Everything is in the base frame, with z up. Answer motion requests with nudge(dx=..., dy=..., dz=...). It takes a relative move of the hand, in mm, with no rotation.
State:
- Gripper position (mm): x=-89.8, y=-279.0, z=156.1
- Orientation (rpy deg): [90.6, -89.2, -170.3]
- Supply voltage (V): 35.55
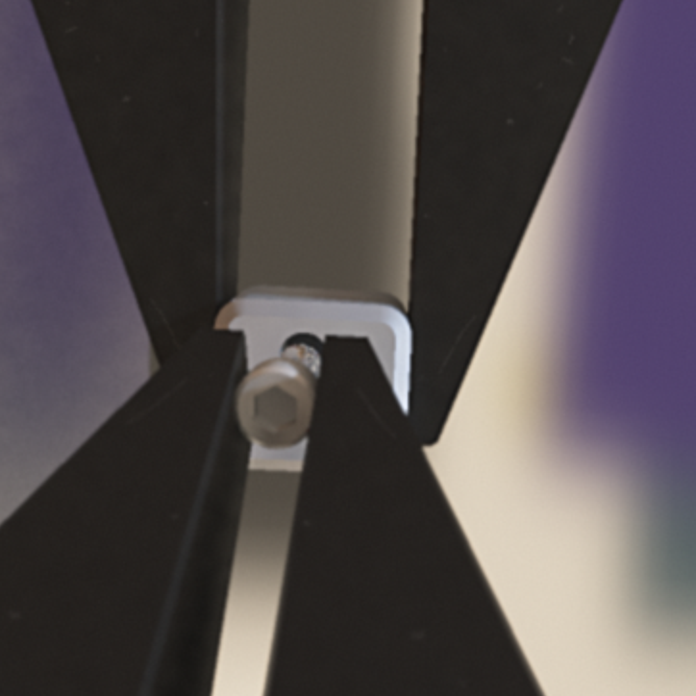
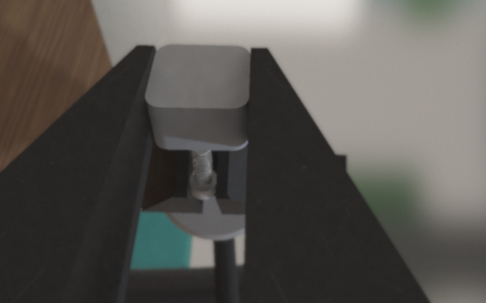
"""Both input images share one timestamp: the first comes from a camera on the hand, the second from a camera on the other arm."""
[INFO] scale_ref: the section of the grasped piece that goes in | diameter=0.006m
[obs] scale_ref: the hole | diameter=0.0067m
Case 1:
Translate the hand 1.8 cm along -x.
nudge(dx=-18.0, dy=0.0, dz=0.0)
